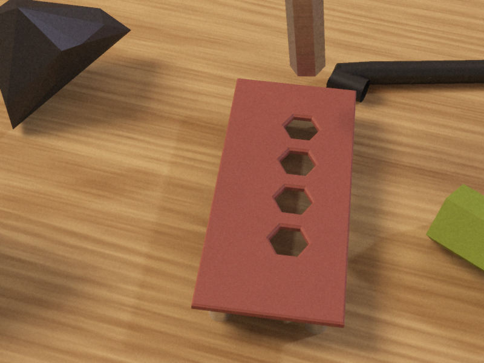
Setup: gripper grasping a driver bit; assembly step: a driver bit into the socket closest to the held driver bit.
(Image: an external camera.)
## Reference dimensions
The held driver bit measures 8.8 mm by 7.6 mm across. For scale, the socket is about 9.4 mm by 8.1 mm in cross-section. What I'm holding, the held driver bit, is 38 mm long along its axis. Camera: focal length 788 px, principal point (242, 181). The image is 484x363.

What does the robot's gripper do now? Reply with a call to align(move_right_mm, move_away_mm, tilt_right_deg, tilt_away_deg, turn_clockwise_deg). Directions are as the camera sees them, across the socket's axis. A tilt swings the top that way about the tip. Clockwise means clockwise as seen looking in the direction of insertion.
align(0.2, -3.9, 7, 1, 0)
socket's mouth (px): (301, 126)
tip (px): (307, 67)
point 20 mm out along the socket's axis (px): (308, 68)
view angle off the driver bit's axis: 49 degrees
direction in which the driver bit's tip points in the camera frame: [0.10, 0.66, 0.75]
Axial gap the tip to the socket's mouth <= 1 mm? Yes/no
no
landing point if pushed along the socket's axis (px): (302, 116)
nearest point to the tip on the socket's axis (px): (307, 78)
